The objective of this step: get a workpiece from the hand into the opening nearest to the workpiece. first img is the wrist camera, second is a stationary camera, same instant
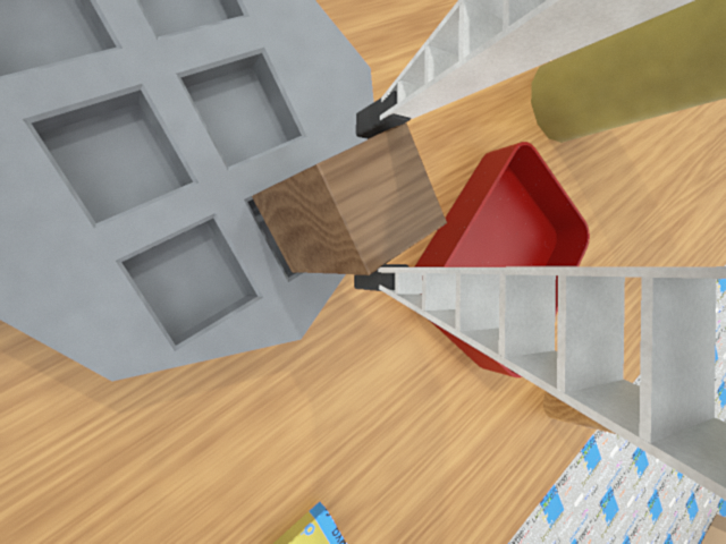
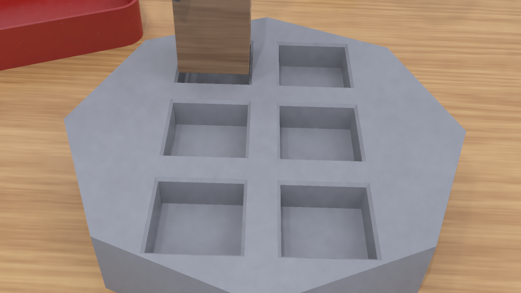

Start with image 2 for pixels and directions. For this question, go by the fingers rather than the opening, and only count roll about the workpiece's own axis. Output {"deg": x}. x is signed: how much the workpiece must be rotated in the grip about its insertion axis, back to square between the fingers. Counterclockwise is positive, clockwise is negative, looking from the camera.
{"deg": -30}
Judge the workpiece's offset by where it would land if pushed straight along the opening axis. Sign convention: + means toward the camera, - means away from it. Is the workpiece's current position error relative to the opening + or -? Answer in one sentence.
The error is +.
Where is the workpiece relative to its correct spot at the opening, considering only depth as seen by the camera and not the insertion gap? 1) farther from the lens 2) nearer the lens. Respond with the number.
2
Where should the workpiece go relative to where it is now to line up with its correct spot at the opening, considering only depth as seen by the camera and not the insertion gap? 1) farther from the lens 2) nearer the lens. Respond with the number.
1
